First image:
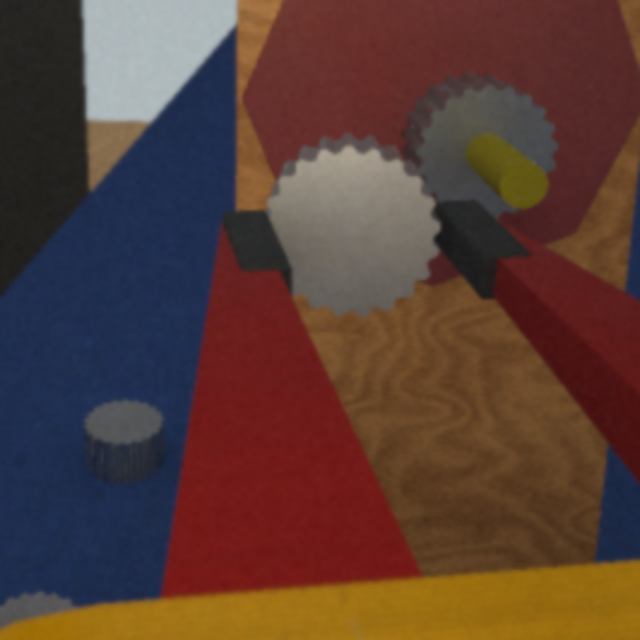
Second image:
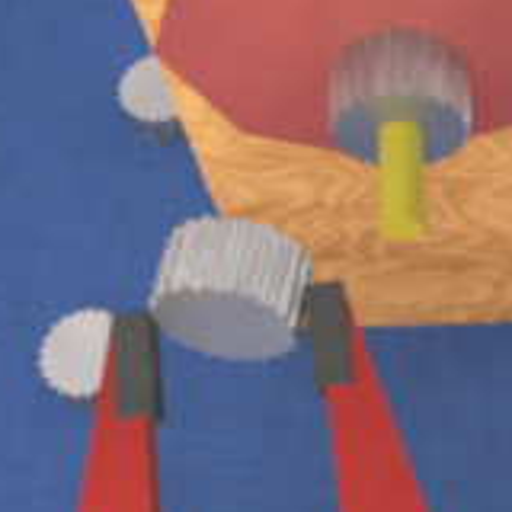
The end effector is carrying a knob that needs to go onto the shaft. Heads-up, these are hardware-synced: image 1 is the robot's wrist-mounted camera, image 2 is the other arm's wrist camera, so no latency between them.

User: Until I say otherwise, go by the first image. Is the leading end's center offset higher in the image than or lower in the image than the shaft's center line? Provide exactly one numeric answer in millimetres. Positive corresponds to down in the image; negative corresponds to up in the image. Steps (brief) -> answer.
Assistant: Leading end at (349, 211), shaft at (523, 185)
Gap along the axis ≈ 2.4 mm
Pushed straight on, it lands at (346, 206)
Its miss has a component of 23.6 px down in the image
Scale that way ≈ 5.71 px/mm
Offset = 23.6 / 5.71 = 4.1 mm
Answer: 4.1
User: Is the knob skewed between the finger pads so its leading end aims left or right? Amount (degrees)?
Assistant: Right, 16 deg
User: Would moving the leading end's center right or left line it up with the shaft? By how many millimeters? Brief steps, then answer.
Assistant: Leading end at (349, 211), shaft at (523, 185)
Gap along the axis ≈ 2.4 mm
Pushed straight on, it lands at (346, 206)
Its miss has a component of 175.3 px left
Scale that way ≈ 6.02 px/mm
Offset = 175.3 / 6.02 = 29.1 mm
Answer: Right, 29.1 mm
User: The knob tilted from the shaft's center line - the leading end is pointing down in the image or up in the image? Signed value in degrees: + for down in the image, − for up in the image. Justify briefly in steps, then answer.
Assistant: Leading end at (349, 211)
10 mm back along its center line: (349, 225)
If it were straight, that would be at (358, 232)
The difference has a component of 6.1 px up in the image
At about 6.1 px/mm, that's 6.1 / 6.1 = 1.0 mm
Its back end leans asin(1.0 / 10) = 6° that way, so its leading end points down in the image
Answer: 6
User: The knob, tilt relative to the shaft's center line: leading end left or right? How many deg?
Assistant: Right, 8 deg
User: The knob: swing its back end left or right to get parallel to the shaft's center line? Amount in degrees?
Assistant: Right, 8 deg
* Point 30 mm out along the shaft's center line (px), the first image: (600, 252)
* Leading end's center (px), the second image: (240, 256)
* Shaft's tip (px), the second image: (400, 229)
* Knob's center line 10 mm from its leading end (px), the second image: (228, 304)
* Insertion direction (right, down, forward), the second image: [-0.01, -0.88, 0.47]
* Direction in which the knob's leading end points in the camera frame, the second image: [0.13, -0.83, 0.55]
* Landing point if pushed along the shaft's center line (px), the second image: (241, 244)
